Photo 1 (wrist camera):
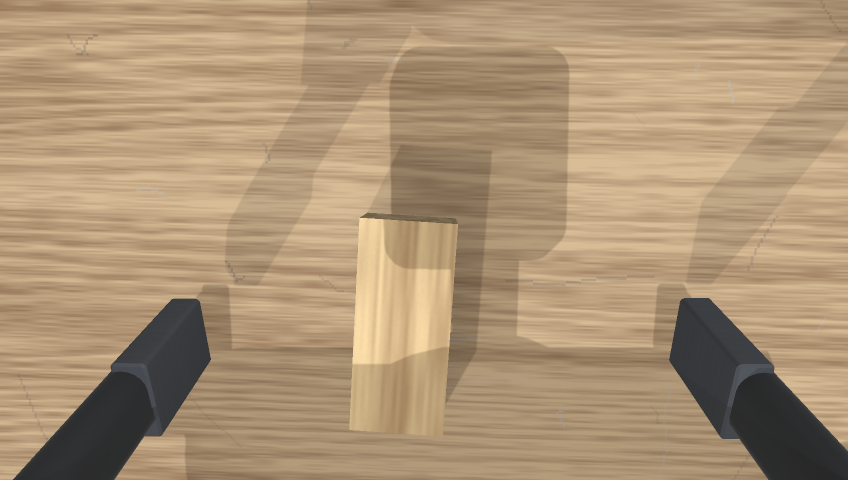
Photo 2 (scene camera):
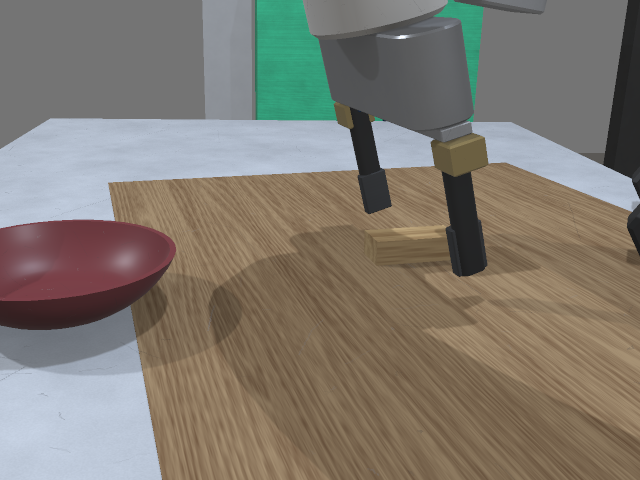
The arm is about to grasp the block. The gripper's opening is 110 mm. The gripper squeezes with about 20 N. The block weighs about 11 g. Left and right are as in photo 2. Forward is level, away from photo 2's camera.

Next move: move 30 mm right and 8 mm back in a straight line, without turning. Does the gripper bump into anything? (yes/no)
no
